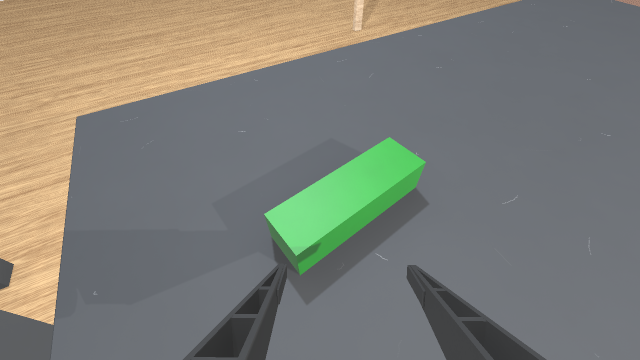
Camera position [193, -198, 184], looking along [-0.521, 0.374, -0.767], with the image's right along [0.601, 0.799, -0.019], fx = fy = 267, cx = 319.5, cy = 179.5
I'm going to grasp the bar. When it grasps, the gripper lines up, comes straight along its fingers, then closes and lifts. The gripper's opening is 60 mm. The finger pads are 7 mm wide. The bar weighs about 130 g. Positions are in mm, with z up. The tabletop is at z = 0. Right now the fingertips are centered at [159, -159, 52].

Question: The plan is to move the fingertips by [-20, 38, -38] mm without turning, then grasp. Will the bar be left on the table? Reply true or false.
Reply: true
